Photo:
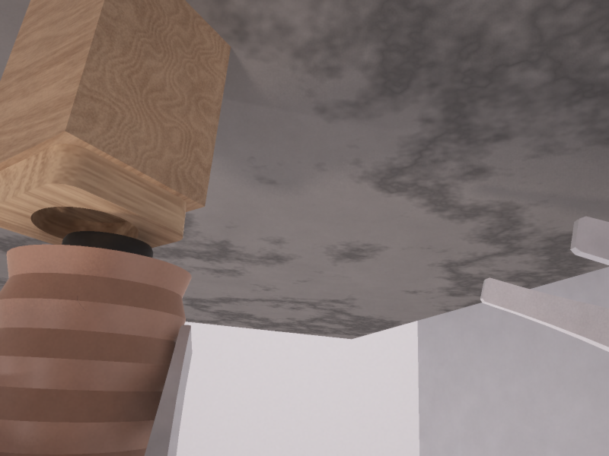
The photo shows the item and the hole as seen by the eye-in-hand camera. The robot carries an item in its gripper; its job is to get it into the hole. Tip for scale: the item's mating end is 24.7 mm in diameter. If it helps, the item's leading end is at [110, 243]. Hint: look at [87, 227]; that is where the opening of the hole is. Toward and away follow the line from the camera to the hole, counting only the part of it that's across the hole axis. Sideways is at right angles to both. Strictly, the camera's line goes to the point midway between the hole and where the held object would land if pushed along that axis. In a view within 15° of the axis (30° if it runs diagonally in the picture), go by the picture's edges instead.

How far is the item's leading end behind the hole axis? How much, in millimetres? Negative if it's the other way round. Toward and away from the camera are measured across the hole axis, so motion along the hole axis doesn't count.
2.5
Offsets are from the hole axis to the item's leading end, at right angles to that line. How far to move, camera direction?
2.5 mm toward the camera.
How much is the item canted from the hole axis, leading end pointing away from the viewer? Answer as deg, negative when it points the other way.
-5
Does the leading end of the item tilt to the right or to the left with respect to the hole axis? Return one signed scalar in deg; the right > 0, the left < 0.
1
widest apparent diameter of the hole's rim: 109 px
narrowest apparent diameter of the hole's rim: 35 px
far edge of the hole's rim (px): [85, 243]
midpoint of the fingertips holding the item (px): [97, 334]
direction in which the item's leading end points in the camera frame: [0.05, -0.95, 0.32]
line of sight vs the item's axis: 76 degrees
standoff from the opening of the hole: 2.9 mm
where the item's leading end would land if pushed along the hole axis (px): [111, 234]
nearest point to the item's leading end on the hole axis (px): [85, 237]
